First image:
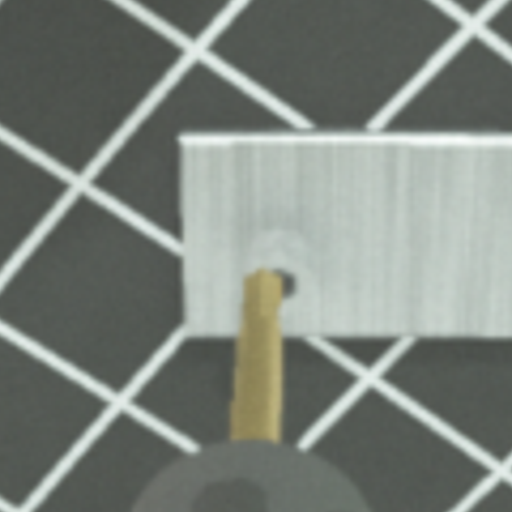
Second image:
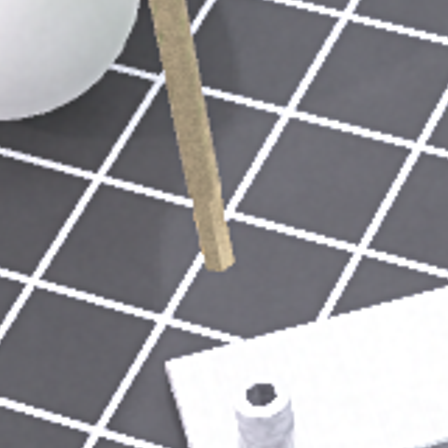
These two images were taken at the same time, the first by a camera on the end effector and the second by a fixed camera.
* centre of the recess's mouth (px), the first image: (278, 285)
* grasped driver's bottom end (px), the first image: (262, 285)
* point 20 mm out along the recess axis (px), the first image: (275, 400)
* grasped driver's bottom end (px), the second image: (218, 262)
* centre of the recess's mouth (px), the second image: (260, 394)
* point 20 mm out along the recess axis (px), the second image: (238, 272)
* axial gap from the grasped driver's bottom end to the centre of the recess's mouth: 13.7 mm
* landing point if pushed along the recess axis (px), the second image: (234, 345)
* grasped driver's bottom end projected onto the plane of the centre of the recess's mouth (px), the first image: (265, 211)
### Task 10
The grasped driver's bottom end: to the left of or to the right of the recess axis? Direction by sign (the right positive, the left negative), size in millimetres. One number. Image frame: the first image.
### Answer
-1.4
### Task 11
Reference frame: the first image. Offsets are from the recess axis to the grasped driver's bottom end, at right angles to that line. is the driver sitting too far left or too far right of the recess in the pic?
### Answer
too far left
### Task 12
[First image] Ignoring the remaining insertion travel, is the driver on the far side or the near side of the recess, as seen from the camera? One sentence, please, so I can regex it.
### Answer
It is on the near side.
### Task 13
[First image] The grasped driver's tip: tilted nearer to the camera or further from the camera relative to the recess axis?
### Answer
further
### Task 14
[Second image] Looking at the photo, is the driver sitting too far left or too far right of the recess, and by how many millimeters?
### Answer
Too far left, 1.8 mm
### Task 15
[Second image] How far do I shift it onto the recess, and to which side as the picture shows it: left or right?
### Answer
1.8 mm to the right
